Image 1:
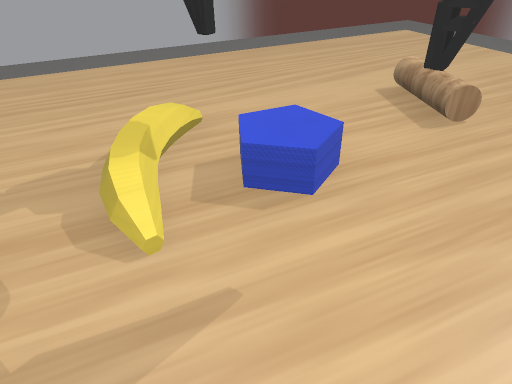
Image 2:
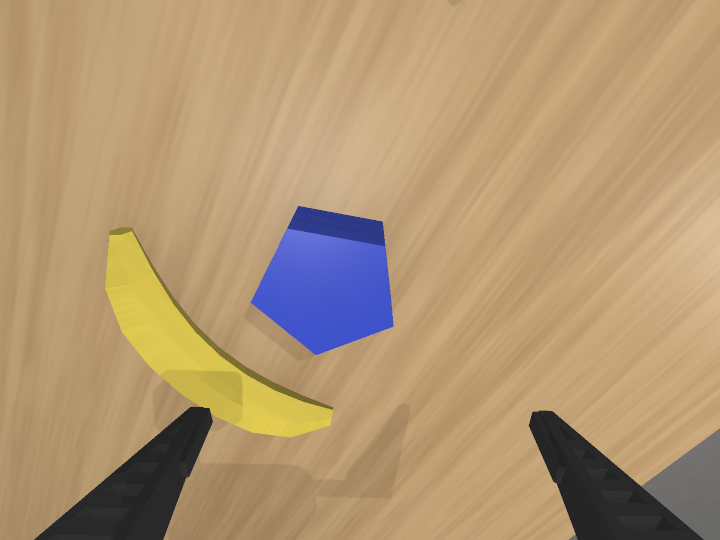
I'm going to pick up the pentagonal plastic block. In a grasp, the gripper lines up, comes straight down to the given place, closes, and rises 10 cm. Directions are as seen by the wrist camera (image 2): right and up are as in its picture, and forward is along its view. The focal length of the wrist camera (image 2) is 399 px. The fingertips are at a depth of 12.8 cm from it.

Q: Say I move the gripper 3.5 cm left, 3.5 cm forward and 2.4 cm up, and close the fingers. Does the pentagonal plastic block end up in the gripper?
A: No.
